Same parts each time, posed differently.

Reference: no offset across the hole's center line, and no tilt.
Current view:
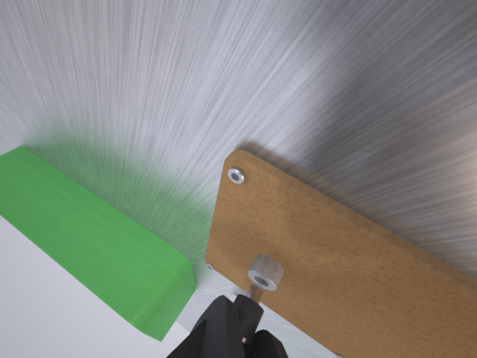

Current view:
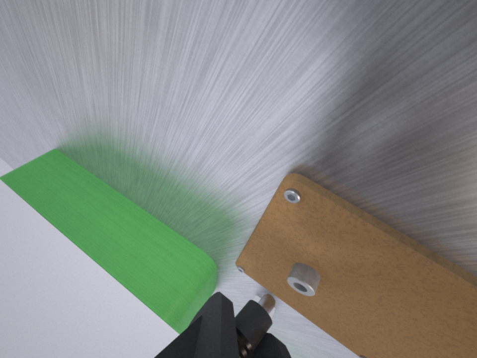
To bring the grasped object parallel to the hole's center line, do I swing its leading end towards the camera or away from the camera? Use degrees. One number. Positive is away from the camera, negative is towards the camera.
-8
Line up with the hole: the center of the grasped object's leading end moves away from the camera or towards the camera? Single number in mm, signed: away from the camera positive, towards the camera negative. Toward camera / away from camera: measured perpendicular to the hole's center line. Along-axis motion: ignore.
8.2
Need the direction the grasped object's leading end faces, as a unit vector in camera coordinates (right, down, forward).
[0.68, -0.44, 0.59]

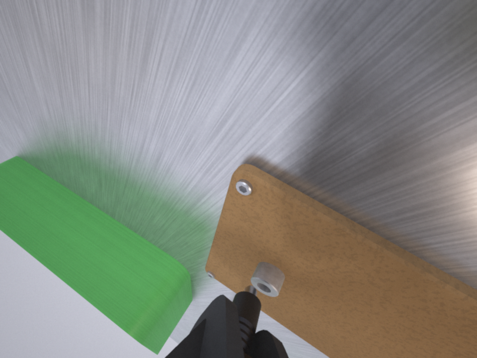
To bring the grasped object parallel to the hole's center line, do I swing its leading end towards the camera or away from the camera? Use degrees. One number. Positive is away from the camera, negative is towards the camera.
-25
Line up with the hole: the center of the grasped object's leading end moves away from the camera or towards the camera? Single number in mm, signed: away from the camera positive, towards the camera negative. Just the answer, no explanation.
-2.3
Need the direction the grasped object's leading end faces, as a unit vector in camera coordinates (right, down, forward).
[0.29, -0.30, 0.91]

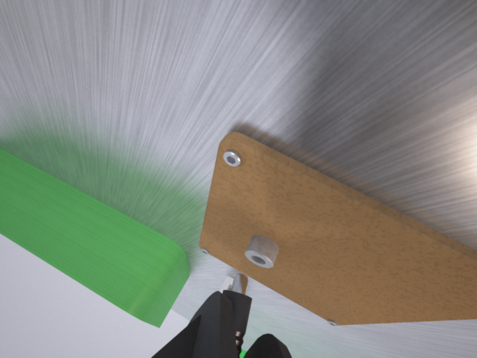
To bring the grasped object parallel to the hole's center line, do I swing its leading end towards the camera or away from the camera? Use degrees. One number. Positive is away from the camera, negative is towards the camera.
4
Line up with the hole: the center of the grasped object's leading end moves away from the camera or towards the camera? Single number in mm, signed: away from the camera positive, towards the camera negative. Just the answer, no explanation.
1.4
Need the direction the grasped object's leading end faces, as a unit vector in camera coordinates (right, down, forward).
[0.25, -0.79, 0.56]

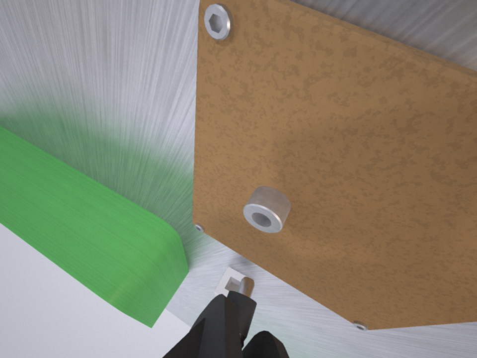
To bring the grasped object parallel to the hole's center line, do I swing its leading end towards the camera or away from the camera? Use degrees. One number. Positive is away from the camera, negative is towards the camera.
2
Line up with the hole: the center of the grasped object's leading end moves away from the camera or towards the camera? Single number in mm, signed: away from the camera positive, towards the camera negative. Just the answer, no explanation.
-32.9
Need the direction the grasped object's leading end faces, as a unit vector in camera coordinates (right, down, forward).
[0.37, -0.72, 0.58]

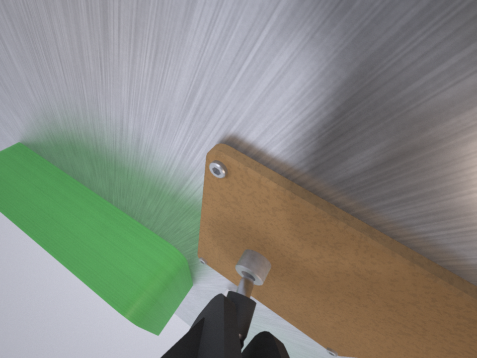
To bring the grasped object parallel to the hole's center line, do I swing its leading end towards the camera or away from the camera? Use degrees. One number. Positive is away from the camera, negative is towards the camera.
4
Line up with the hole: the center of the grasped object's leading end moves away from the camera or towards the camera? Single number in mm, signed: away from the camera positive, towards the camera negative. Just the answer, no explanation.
1.6
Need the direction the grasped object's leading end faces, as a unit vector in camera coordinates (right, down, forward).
[0.36, -0.74, 0.56]

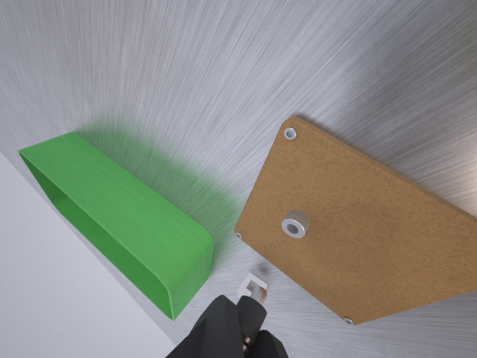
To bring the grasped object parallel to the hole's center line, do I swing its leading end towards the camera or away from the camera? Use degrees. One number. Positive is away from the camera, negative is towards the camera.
0
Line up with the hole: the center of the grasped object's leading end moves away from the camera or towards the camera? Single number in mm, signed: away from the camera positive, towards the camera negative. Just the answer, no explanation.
0.8
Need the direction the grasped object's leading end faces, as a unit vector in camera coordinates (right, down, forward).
[0.52, -0.54, 0.66]

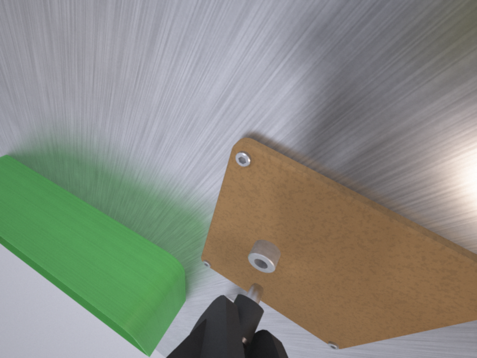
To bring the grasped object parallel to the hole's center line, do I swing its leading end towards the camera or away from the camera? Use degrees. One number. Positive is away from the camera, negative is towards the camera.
6
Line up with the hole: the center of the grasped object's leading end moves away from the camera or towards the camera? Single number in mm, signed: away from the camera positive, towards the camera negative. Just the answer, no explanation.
2.5
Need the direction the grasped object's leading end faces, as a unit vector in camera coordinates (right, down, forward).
[0.50, -0.63, 0.60]
